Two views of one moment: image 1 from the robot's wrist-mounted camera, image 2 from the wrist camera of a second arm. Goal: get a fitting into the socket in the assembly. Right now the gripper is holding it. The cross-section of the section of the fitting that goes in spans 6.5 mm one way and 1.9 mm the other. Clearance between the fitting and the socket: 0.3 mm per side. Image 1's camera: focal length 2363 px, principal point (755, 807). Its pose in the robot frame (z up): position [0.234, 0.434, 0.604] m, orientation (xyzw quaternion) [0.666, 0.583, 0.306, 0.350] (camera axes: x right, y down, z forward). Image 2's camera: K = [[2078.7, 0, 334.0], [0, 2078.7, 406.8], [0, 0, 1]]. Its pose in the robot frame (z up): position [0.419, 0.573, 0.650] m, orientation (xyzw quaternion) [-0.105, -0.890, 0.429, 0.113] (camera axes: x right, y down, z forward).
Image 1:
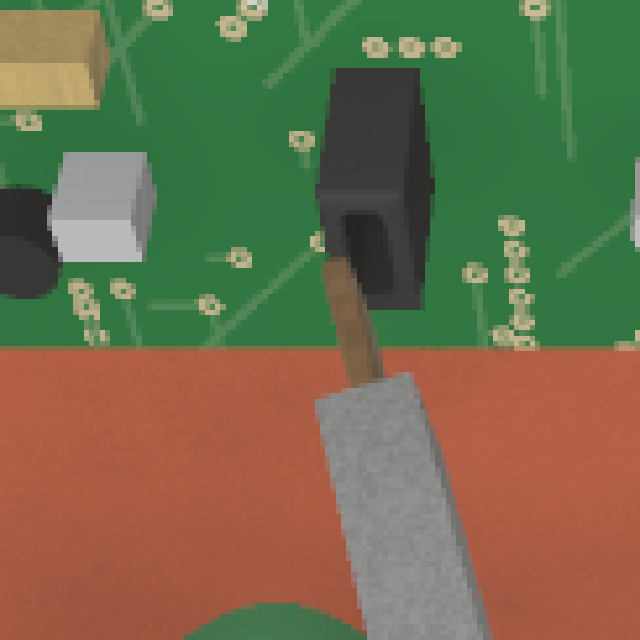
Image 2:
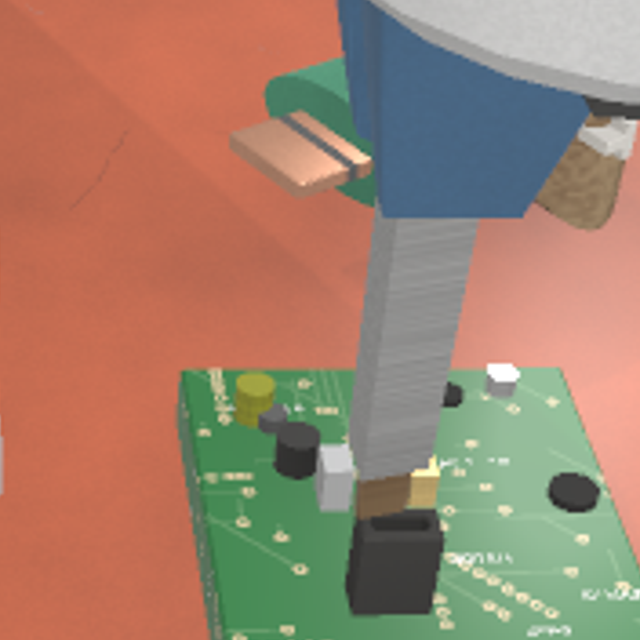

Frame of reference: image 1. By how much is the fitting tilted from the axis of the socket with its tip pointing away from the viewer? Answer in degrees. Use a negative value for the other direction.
-1
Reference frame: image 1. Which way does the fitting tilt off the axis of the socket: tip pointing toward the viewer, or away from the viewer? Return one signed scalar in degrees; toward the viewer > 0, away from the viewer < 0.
1
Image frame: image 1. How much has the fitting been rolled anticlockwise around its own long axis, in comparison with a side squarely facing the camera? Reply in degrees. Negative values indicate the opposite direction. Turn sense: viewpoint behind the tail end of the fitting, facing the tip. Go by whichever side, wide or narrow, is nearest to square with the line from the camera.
6
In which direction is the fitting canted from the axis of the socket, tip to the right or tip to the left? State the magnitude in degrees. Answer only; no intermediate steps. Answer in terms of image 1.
left, 16 degrees
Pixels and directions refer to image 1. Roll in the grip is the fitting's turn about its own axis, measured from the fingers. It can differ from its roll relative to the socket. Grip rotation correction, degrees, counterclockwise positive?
-7°
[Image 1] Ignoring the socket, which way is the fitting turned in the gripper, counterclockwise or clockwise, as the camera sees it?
It's turned counterclockwise in the gripper.
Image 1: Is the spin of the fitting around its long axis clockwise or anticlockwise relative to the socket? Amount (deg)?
anticlockwise, 8 degrees
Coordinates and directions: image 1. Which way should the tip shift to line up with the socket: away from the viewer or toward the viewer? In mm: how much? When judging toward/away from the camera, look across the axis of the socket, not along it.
toward, 2.8 mm
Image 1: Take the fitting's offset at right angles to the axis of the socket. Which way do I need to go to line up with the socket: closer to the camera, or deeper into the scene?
Closer to the camera.
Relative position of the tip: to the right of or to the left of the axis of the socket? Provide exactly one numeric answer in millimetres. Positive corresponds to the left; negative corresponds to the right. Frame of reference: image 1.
1.2
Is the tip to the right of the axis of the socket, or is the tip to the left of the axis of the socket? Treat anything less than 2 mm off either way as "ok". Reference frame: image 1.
ok
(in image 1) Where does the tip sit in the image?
(345, 291)
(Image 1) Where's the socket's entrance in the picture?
(368, 256)
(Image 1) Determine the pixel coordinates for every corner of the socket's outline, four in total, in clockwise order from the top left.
(342, 215), (380, 215), (393, 296), (357, 296)
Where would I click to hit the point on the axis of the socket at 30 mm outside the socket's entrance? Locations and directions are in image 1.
(321, 606)
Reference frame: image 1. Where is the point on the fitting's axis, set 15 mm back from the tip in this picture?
(388, 462)
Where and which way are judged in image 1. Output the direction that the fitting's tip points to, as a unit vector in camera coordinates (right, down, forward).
[-0.26, -0.84, 0.48]
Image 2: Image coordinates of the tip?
(379, 509)
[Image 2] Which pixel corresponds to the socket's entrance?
(400, 522)
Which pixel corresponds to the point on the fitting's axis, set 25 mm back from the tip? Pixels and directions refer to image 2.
(398, 387)
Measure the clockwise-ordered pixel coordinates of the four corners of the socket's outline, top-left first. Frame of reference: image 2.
(370, 516), (426, 515), (430, 528), (374, 529)
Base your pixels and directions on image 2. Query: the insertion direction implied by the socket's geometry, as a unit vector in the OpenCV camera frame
[-0.11, 0.79, 0.61]
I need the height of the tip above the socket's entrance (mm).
0.7 mm
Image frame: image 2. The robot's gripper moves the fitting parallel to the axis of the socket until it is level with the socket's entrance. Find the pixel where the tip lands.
(378, 513)
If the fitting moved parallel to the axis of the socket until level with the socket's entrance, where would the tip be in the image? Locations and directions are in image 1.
(346, 284)
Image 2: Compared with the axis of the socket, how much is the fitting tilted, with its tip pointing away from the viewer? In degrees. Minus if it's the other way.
16
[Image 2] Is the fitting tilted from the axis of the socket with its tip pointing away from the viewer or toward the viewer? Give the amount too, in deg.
away, 16 degrees
